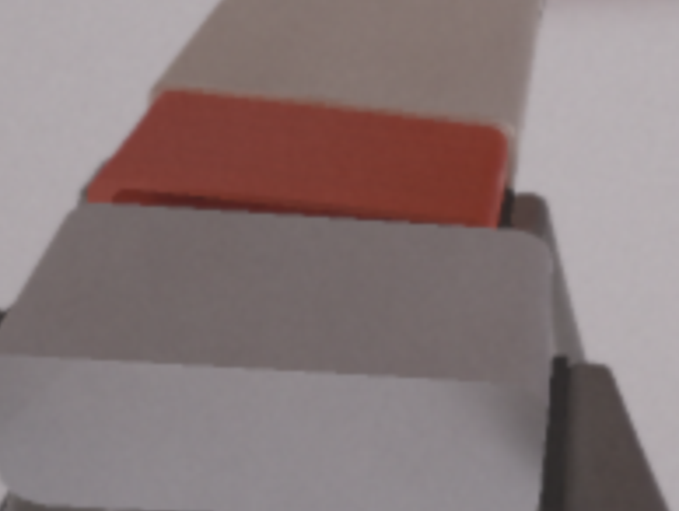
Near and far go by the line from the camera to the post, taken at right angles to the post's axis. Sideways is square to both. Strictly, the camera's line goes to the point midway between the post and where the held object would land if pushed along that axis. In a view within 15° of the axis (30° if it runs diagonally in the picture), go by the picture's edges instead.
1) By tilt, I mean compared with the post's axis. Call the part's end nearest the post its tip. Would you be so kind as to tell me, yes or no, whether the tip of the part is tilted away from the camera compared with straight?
No
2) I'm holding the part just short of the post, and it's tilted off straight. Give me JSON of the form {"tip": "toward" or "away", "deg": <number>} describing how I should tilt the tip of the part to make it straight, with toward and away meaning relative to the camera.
{"tip": "away", "deg": 4}
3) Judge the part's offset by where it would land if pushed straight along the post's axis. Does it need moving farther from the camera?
Yes.
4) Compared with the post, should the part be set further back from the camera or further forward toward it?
Further back
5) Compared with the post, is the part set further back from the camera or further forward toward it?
Further forward
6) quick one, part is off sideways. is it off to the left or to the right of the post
to the right
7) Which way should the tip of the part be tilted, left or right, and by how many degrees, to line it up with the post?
Right, 4 degrees
